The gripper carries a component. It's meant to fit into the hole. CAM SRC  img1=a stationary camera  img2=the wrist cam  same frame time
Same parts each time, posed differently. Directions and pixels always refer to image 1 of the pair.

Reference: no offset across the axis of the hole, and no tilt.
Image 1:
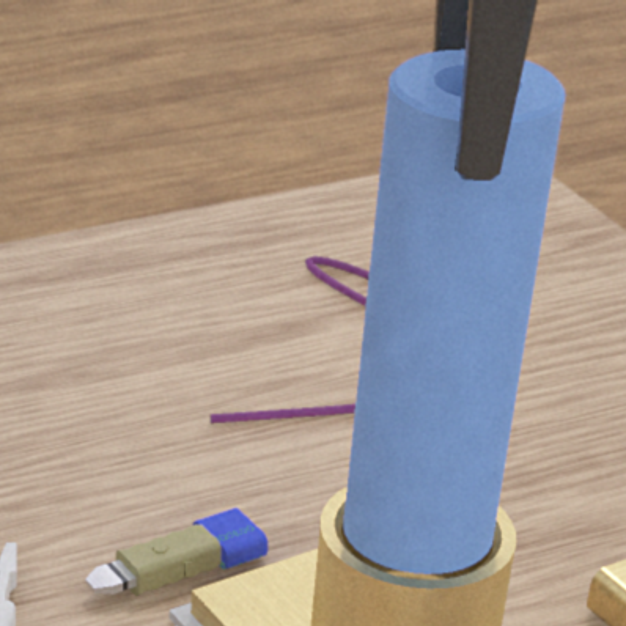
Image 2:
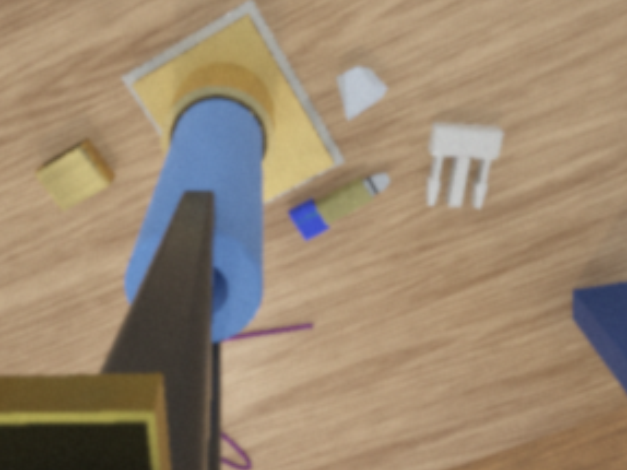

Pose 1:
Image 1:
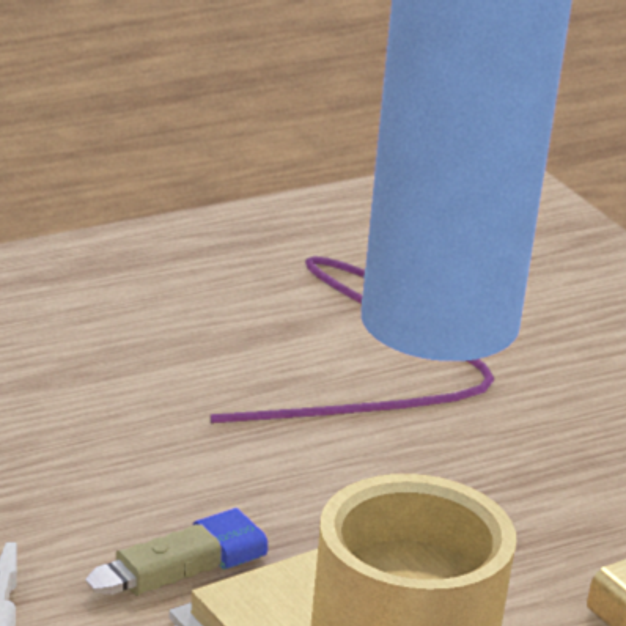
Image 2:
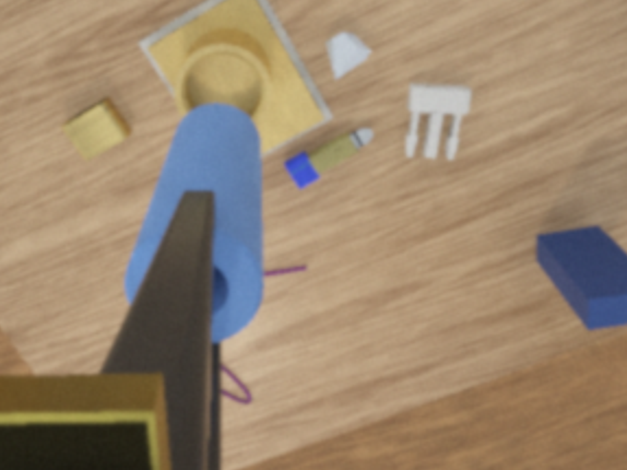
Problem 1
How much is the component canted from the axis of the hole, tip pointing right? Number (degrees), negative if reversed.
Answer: 0
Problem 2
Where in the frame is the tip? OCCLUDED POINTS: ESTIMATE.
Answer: (440, 319)

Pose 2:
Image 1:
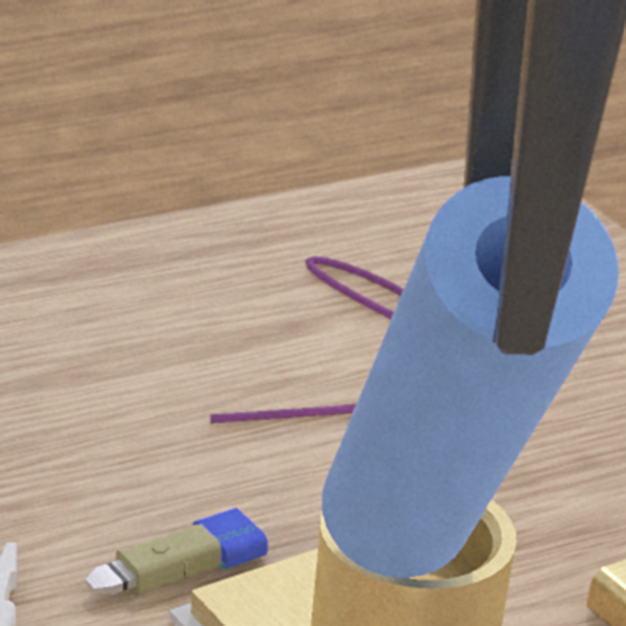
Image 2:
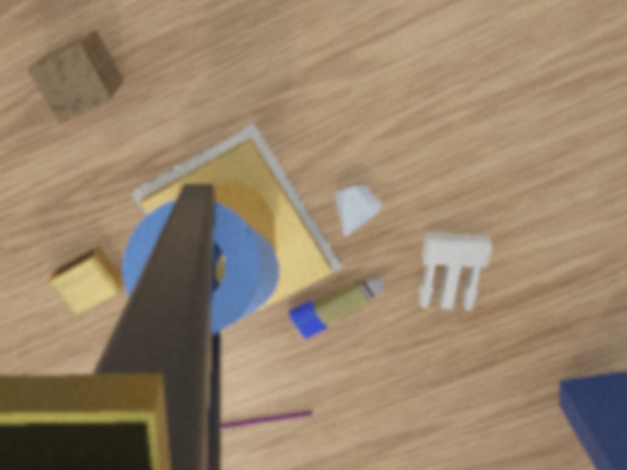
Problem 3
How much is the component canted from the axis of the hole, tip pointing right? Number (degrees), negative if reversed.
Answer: -9
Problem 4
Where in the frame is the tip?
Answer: (396, 507)

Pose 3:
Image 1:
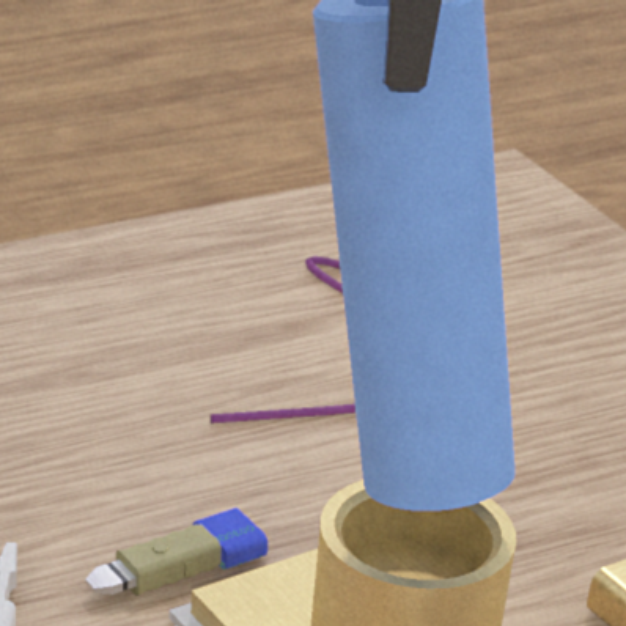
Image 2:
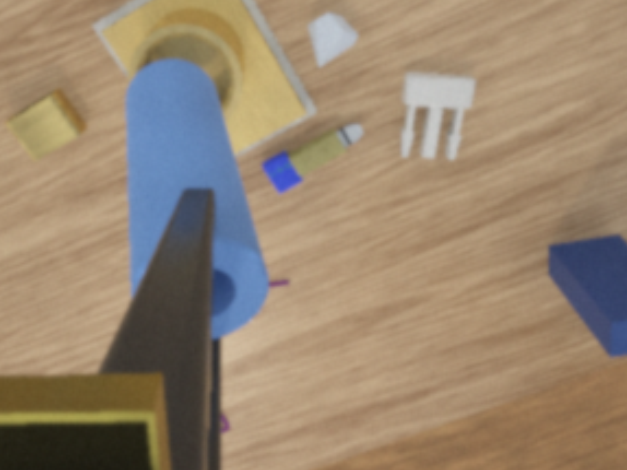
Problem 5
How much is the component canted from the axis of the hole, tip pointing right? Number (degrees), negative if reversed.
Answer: 12
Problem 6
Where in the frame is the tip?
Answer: (438, 476)

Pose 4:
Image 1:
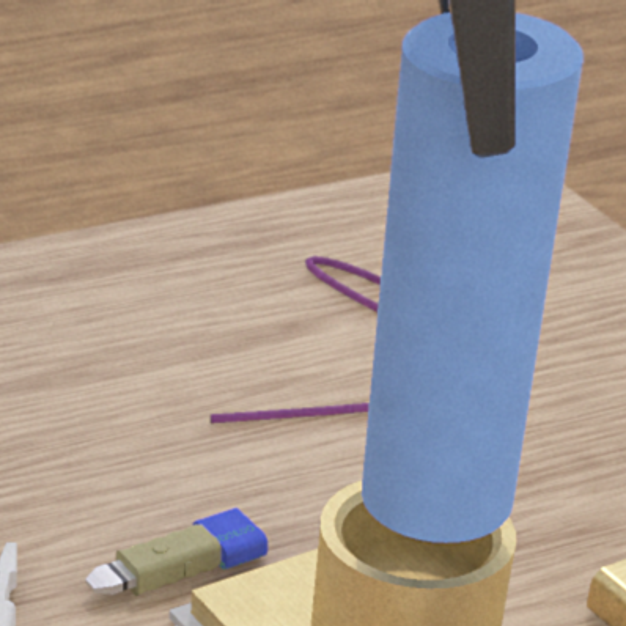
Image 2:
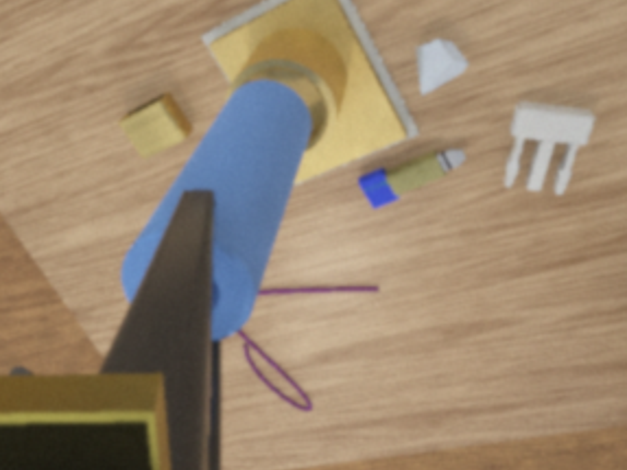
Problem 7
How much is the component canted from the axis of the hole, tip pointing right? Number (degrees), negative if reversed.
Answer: 1
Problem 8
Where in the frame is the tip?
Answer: (437, 494)

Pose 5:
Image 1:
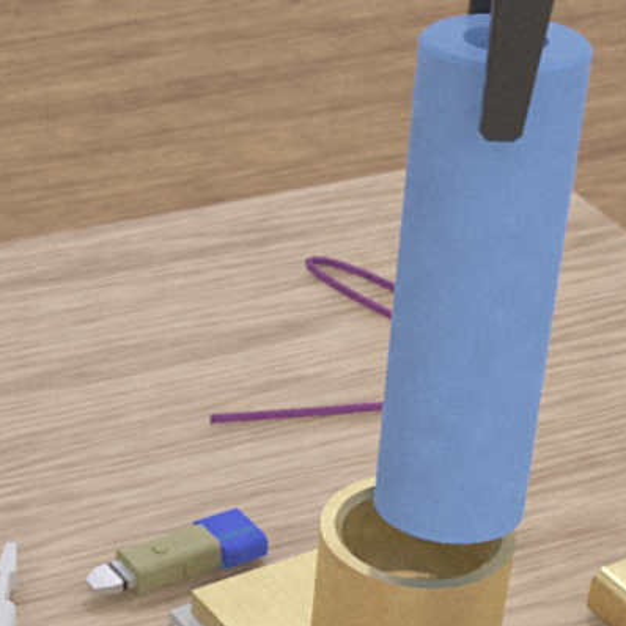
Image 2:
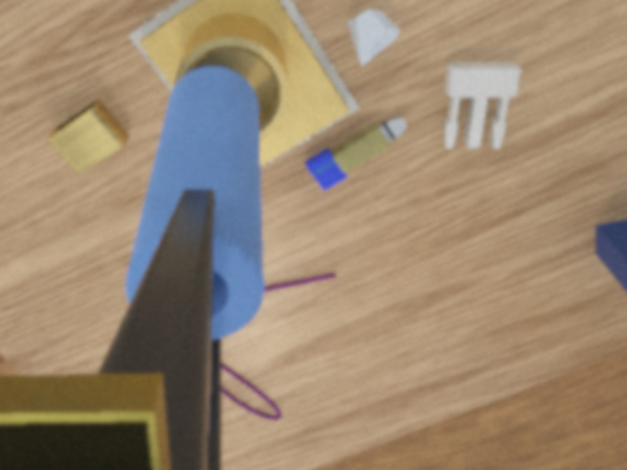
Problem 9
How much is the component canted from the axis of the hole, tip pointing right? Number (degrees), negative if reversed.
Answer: 1
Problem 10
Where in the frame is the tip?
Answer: (448, 503)
